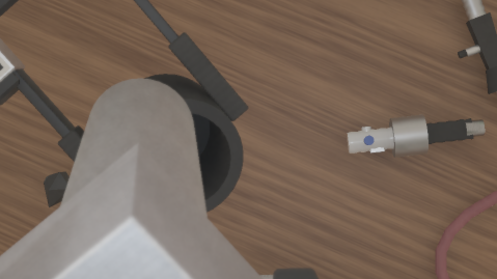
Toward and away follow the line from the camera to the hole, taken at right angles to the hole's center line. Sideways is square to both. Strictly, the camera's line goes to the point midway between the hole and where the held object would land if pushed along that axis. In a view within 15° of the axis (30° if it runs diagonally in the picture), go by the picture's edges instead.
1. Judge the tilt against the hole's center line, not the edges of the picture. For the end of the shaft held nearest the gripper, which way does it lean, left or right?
left
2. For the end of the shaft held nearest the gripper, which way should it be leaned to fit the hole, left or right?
right
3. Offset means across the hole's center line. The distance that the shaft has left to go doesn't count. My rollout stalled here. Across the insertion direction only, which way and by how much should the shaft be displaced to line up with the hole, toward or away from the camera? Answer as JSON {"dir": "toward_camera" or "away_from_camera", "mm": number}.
{"dir": "away_from_camera", "mm": 18.2}
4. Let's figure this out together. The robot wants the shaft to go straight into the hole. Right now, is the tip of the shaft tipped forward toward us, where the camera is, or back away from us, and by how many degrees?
Back away from us, 3 degrees.
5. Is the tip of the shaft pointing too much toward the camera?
No
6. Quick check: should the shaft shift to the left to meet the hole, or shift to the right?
It should shift to the right.
